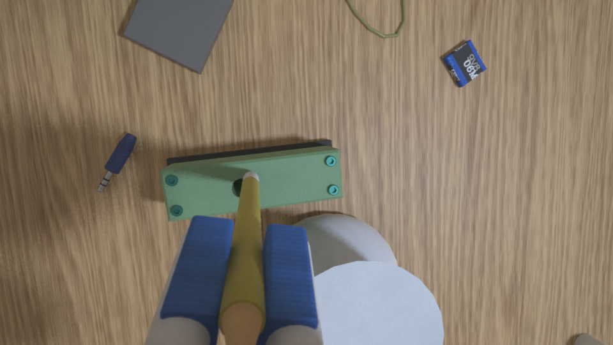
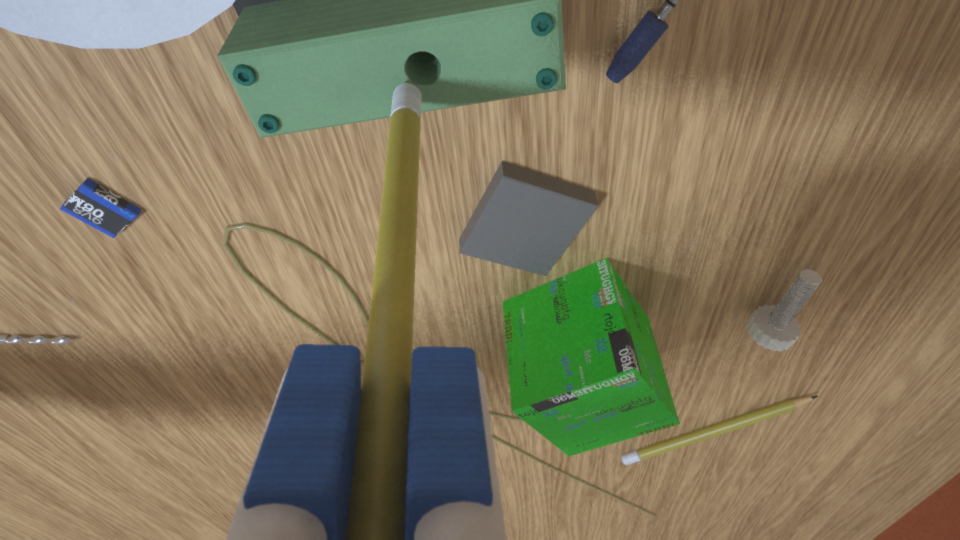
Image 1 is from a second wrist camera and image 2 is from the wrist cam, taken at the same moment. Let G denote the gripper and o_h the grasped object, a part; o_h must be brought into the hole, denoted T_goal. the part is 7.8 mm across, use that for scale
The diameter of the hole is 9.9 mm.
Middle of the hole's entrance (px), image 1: (241, 188)
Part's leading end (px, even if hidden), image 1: (250, 178)
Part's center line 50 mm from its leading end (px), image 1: (249, 204)
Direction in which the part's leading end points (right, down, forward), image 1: [-0.14, -0.17, 0.98]
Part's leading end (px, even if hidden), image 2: (407, 94)
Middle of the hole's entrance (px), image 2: (423, 69)
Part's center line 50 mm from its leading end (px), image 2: (399, 211)
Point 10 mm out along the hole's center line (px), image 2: (422, 88)
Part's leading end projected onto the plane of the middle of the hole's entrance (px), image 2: (407, 88)
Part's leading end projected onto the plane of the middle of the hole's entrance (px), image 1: (250, 177)
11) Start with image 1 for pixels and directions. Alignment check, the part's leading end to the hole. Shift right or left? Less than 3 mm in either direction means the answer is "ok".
Left
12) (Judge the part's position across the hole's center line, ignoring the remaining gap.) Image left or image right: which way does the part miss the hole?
Image right
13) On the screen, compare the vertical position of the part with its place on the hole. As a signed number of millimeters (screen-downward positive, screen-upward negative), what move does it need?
+5.3 mm
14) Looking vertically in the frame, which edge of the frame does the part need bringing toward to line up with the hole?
The bottom edge
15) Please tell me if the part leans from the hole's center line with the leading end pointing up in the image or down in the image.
Up
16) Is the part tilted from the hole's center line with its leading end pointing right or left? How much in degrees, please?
Right, 0.9 degrees
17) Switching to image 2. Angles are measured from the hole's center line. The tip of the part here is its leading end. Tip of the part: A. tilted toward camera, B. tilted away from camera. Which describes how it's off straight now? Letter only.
B
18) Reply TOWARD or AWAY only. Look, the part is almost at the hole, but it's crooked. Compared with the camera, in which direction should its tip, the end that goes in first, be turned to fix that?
TOWARD
